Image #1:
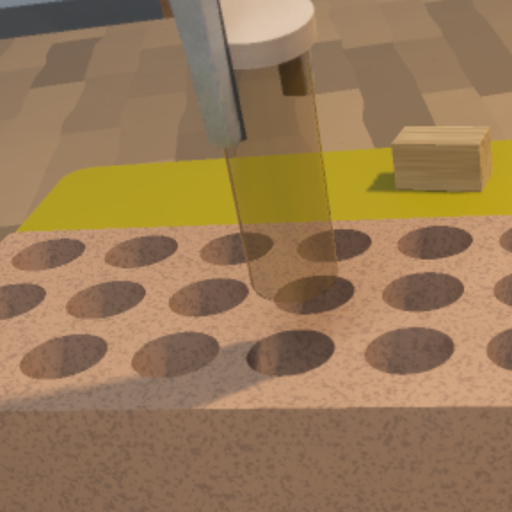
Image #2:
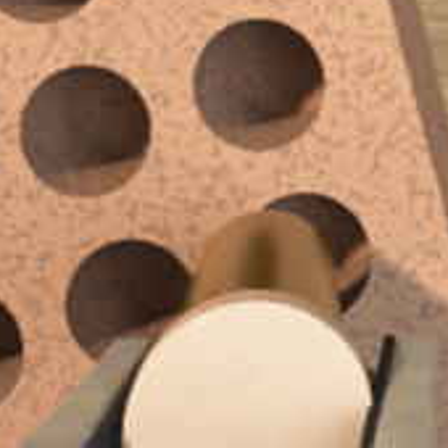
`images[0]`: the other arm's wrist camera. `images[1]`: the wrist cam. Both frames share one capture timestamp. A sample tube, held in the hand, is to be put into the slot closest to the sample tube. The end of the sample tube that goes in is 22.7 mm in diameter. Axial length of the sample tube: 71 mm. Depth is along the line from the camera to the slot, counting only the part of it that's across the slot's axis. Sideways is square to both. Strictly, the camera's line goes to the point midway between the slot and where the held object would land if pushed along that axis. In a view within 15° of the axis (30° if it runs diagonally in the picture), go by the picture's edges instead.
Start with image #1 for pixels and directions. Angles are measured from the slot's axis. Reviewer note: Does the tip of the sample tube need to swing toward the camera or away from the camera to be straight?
The tip needs to swing 10° toward the camera.
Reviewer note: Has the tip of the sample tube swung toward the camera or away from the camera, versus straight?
The tip has swung 10° away from the camera.
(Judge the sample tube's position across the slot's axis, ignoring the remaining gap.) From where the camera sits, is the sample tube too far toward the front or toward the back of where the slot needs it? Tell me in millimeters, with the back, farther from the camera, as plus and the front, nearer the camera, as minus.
+1.1 mm
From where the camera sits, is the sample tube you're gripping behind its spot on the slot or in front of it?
Behind
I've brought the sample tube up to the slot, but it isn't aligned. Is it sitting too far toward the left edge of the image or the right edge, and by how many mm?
The right edge, 4.5 mm
